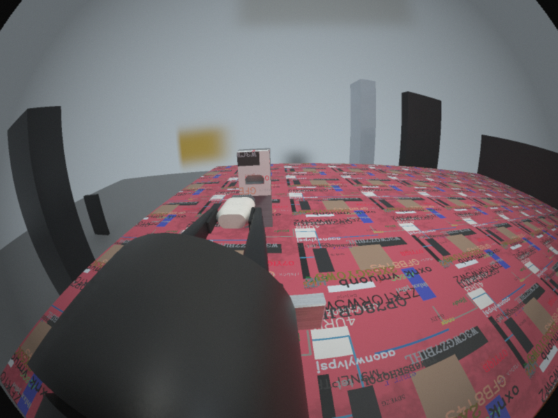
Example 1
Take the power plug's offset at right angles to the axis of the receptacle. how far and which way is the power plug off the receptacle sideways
5.3 mm left
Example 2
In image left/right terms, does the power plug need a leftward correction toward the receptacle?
No
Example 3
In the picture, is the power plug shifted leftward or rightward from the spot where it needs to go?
It's shifted leftward.
